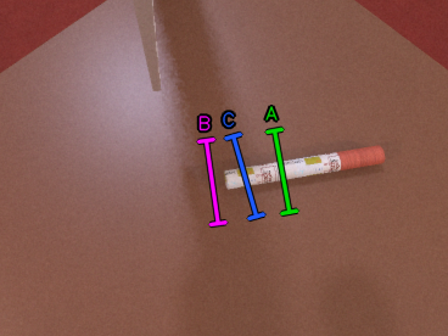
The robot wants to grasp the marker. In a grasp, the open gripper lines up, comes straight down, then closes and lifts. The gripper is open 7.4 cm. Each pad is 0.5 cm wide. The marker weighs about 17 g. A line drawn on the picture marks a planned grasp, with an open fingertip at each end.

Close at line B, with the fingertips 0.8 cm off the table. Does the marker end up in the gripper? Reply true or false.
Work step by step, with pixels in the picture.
Open fingertips: (206, 140) and (218, 223)
Way in: clear.
Between the pads: nothing. They close 1.0 cm to the side of it.
Answer: false
